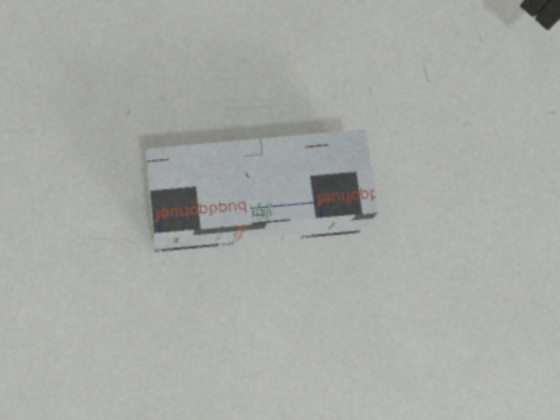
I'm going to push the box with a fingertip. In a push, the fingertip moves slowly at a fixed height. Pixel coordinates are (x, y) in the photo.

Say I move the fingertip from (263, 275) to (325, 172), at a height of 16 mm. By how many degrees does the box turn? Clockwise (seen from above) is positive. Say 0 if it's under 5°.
-33
